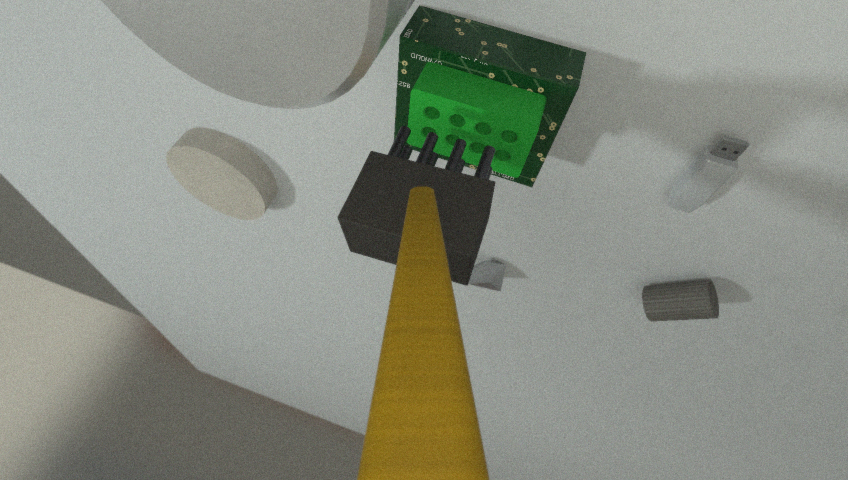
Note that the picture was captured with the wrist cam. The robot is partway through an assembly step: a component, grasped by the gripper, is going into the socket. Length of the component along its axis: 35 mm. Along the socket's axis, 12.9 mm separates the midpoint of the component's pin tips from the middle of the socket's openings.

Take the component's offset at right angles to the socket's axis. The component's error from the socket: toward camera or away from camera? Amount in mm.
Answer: Toward camera, 4 mm.
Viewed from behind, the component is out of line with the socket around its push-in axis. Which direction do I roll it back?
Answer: Clockwise
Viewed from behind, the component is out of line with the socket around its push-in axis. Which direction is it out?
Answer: Counterclockwise
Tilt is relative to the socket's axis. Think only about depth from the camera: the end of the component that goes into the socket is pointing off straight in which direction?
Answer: Toward the camera
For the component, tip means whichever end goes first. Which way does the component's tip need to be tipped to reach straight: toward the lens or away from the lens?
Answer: Away from the lens, by 5.9°.
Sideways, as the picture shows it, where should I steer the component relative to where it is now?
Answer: Further right
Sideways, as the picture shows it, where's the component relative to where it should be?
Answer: Too far left
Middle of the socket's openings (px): x=467, y=135
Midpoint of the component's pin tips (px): x=446, y=149
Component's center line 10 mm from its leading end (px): x=435, y=176
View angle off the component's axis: 51.6°
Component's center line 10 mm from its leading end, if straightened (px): x=436, y=174
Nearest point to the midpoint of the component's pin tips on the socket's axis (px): x=455, y=164
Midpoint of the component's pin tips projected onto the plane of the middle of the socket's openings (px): x=459, y=120
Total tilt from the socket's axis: 6.0°
